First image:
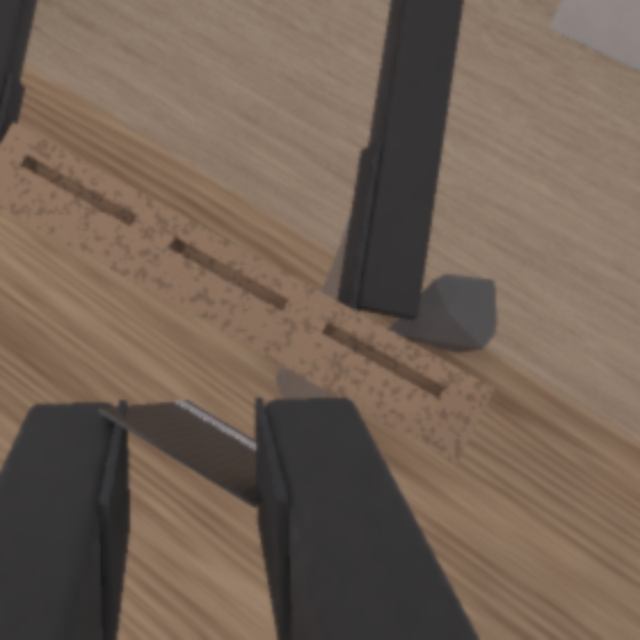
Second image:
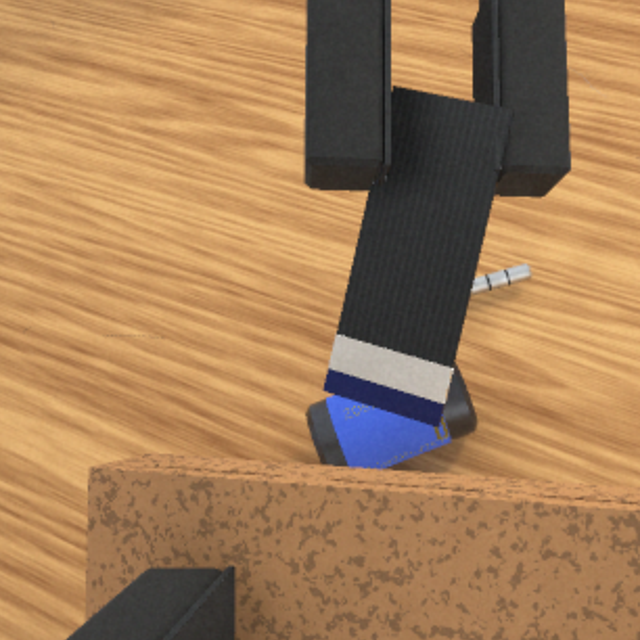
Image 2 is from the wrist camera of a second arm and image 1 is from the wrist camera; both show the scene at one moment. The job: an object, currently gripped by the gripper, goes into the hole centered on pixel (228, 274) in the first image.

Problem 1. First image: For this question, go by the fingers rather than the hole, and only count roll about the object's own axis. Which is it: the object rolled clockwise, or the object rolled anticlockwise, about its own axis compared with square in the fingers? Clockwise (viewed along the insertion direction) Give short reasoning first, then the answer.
Across its tip, its midline runs from (186, 402) to (299, 469)
Square in the fingers, that would run from (178, 435) to (306, 434)
So it's rolled about 30° clockwise
Answer: clockwise
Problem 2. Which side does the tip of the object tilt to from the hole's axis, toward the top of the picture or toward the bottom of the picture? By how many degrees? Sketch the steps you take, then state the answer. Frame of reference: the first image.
Tip at (241, 435)
50 mm back along its center line: (179, 455)
If it were straight, that would be at (264, 519)
The difference has a component of 60.3 px toward the top of the picture
At about 8.83 px/mm, that's 60.3 / 8.83 = 6.8 mm
Its back end leans asin(6.8 / 50) = 8° that way, so its tip points toward the bottom of the picture
Answer: down, 8°
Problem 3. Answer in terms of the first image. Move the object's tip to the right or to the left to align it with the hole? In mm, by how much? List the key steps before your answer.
Tip at (241, 435), hole at (228, 274)
Gap along the axis ≈ 7.5 mm
Pushed straight in, it lands at (239, 426)
Its miss has a component of 9.3 px to the right
Scale that way ≈ 5.73 px/mm
Offset = 9.3 / 5.73 = 1.6 mm
Answer: left, 1.6 mm
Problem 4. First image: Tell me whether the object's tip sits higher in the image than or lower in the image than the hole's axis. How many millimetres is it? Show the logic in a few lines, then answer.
Tip at (241, 435), hole at (228, 274)
Gap along the axis ≈ 7.5 mm
Pushed straight in, it lands at (239, 426)
Its miss has a component of 152.2 px toward the bottom of the picture
Scale that way ≈ 5.87 px/mm
Offset = 152.2 / 5.87 = 25.9 mm
Answer: lower, 25.9 mm
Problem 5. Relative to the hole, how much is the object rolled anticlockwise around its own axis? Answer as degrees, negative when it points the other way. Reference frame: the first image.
1
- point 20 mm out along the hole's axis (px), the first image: (233, 279)
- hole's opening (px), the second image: (404, 484)
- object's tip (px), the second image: (380, 408)
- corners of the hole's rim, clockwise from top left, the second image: (327, 479), (334, 477), (484, 488), (479, 491)
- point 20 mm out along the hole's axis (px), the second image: (406, 340)
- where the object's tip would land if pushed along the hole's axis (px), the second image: (379, 454)
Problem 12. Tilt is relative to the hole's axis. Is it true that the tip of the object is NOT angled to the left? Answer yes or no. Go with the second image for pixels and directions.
no
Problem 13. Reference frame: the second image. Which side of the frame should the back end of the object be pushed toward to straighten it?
Left
